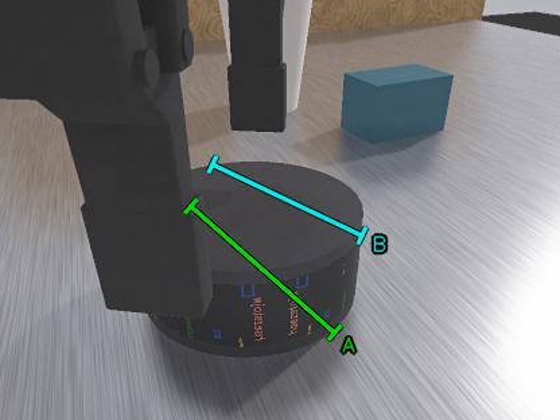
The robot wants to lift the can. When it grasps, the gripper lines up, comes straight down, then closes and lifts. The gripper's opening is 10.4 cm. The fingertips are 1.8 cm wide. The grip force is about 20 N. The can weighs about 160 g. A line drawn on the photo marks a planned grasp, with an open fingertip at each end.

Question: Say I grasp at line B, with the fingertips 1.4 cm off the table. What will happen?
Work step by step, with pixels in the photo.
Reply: Open fingertips: (212, 164) and (361, 235)
Way in: a finger hits the can at (351, 197).
Answer: A finger hits the can on the way in.
